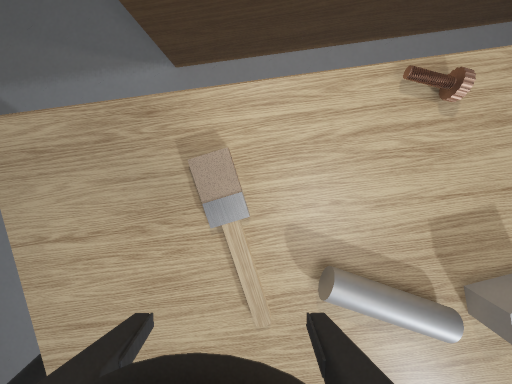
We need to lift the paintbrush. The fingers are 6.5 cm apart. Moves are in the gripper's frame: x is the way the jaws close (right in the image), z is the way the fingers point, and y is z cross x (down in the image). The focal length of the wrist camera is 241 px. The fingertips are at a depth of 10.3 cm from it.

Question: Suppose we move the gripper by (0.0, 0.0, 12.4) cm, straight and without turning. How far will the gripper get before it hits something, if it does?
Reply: All the way

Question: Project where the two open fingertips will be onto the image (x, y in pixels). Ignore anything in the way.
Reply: (208, 232) and (277, 232)

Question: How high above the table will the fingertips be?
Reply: 2.8 cm

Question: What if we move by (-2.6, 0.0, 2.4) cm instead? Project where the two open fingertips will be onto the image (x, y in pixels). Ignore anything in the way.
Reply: (123, 289) and (247, 288)

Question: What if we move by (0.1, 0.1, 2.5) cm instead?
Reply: (175, 289) and (298, 289)

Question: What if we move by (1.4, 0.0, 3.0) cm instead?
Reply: (202, 283) and (320, 283)

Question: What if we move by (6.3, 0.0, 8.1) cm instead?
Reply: (280, 249) and (366, 249)
